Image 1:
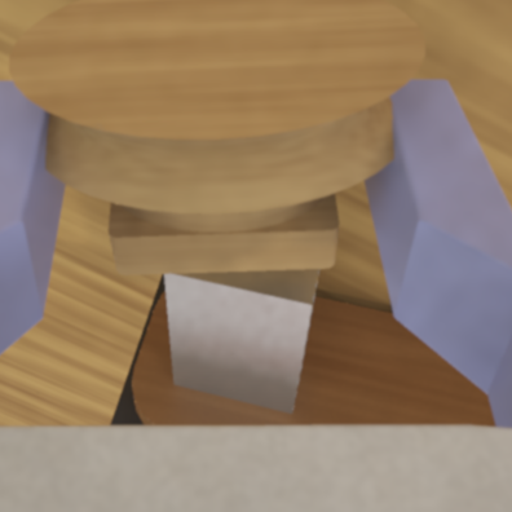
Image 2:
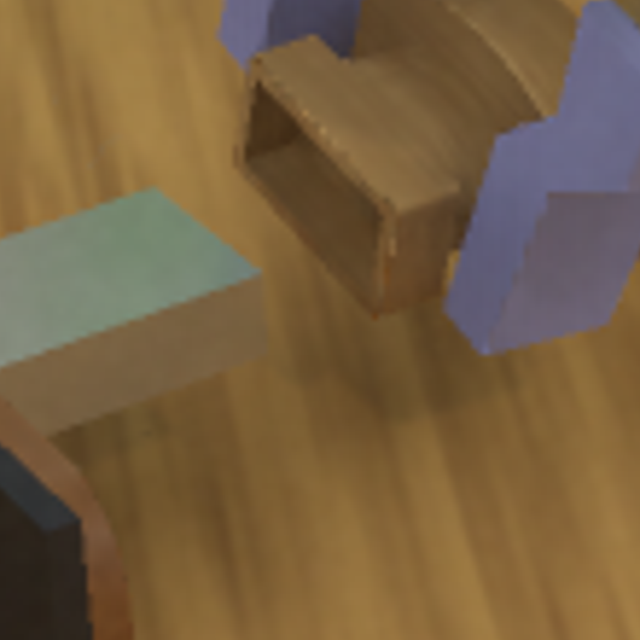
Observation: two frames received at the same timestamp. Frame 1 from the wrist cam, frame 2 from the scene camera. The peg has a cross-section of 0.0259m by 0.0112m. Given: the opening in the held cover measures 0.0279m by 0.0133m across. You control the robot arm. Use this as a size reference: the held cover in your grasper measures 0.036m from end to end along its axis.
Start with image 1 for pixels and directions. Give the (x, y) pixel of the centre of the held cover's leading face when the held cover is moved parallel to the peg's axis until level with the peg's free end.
[223, 280]
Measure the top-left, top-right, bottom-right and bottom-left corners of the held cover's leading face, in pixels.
[123, 185], [323, 177], [335, 269], [116, 276]
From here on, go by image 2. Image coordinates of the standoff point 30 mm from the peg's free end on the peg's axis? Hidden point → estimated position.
[418, 195]
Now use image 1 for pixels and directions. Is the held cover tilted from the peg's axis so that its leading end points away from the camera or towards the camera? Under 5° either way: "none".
none
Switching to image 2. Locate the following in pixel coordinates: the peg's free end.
[210, 269]
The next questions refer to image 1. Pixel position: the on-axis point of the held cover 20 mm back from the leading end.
[219, 135]
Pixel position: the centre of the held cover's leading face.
[224, 225]
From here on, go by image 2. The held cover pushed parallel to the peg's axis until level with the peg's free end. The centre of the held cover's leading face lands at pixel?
[196, 227]
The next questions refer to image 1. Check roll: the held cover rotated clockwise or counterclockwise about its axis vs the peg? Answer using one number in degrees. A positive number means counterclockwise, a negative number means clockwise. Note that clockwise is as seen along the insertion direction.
15.2
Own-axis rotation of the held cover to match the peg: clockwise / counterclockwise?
clockwise
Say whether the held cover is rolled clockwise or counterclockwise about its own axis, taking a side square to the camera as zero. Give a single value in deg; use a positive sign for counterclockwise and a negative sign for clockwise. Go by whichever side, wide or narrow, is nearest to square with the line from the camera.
-1.1
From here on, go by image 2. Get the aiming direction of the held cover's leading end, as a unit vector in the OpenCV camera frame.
[-0.84, 0.35, -0.42]
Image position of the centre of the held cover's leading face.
[311, 187]
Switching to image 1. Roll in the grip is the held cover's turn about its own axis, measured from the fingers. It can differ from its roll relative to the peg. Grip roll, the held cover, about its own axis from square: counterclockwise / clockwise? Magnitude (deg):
0.0°
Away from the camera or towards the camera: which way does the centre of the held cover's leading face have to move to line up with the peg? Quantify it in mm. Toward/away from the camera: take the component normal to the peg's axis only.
away, 4.0 mm
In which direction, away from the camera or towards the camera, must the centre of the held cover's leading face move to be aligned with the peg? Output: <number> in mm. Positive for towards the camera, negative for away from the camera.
-4.0
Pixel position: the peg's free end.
[244, 261]
